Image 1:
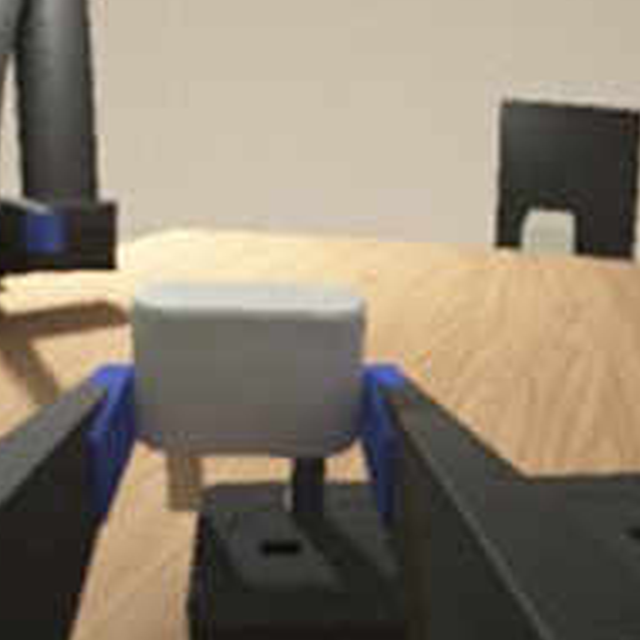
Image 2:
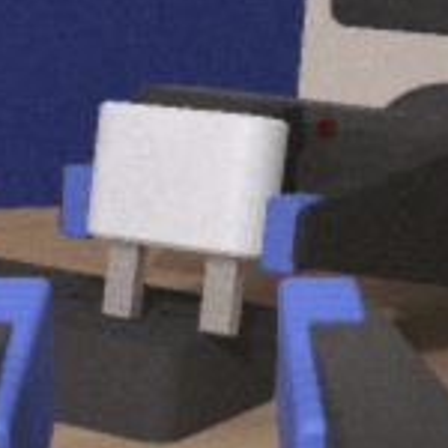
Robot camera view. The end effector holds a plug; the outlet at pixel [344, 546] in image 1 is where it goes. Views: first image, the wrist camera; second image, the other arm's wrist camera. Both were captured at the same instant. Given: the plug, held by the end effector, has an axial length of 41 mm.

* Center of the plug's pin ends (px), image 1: (245, 509)
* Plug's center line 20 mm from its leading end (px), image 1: (246, 413)
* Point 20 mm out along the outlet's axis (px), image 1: (349, 438)
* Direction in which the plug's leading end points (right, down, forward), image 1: [-0.03, 0.89, 0.45]
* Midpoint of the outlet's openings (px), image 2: (129, 305)
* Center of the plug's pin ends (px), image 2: (168, 325)
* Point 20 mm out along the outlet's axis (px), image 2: (136, 209)
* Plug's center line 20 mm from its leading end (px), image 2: (180, 223)
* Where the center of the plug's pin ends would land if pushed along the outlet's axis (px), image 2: (168, 329)
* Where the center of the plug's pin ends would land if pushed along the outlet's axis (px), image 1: (245, 513)
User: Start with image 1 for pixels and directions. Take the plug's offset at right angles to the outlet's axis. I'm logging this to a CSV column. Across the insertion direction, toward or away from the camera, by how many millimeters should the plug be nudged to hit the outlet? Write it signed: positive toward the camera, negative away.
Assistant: 12.3
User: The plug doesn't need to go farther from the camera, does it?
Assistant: No, it doesn't.
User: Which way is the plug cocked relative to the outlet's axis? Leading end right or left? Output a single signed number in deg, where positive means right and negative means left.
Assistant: -2
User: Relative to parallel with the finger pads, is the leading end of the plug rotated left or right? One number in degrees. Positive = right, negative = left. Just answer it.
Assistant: -1
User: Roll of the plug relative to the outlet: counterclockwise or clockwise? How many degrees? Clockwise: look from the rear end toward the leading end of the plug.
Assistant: 1 degree clockwise
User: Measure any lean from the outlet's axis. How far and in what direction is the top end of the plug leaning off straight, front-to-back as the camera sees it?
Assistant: 7° toward the camera
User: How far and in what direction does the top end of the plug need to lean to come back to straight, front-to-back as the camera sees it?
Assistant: 7° away from the camera
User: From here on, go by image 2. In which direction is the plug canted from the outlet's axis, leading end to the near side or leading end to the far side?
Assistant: Near side
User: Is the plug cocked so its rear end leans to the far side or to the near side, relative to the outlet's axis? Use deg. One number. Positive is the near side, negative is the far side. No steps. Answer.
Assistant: -7
